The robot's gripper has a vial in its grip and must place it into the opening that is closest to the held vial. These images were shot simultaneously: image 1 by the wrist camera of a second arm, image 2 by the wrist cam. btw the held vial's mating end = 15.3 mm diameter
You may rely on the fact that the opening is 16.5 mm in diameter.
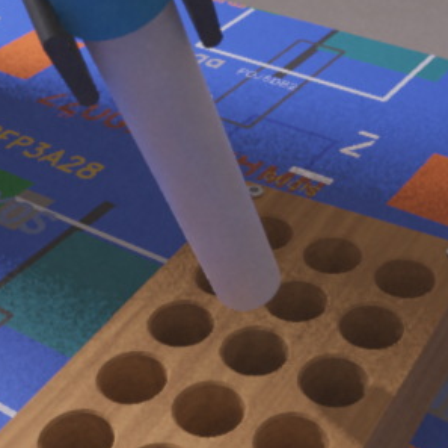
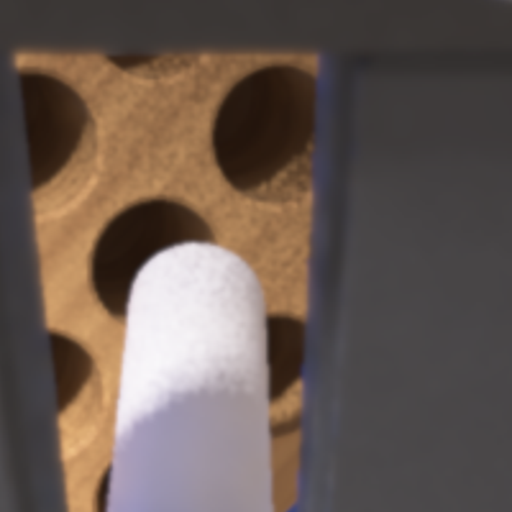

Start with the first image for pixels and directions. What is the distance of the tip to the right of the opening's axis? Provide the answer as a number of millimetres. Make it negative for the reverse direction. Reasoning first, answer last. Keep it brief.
Tip at (249, 285), opening at (255, 350)
Gap along the axis ≈ 20.1 mm
Pushed straight in, it lands at (252, 348)
Its miss has a component of 3.0 px to the left
Scale that way ≈ 4.04 px/mm
Offset = 3.0 / 4.04 = 0.7 mm
So: -0.7
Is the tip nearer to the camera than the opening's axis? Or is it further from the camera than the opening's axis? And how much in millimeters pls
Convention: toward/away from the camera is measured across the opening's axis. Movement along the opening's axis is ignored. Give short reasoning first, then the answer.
The first image: tip at (249, 285), opening at (255, 350)
The second image: tip at (197, 303), opening at (158, 268)
Let g be the gap along the axis, d the offset away from the first image's camera, and s the offset to the right in the first image
s ≈ -0.7 mm
In the first image it looks 14.8 mm out along the axis: 0.72 g + 0.69 d = 14.8
In the second image it looks -0.1 mm across the axis (down is positive): -0.86 d - 0.51 s = -0.1
Solving: g = 20.0 mm, d = 0.5 mm
So: further, 0.5 mm
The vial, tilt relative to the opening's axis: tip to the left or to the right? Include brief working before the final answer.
Tip at (249, 285)
50 mm back along its center line: (172, 116)
If it were straight, that would be at (236, 66)
The difference has a component of 66.0 px to the left
At about 5.66 px/mm, that's 66.0 / 5.66 = 11.7 mm
Its tail end leans asin(11.7 / 50) = 14° that way, so its tip points to the right
So: right
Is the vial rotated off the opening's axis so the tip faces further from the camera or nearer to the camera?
further
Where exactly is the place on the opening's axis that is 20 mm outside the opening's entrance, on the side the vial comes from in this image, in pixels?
(252, 286)
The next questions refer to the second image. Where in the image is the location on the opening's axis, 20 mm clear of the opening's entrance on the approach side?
(202, 309)
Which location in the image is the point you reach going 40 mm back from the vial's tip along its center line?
(191, 479)
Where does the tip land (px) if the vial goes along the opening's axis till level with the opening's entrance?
(153, 263)
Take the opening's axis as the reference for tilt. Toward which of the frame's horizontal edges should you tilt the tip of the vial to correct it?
Toward the bottom edge
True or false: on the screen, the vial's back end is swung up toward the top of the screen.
False
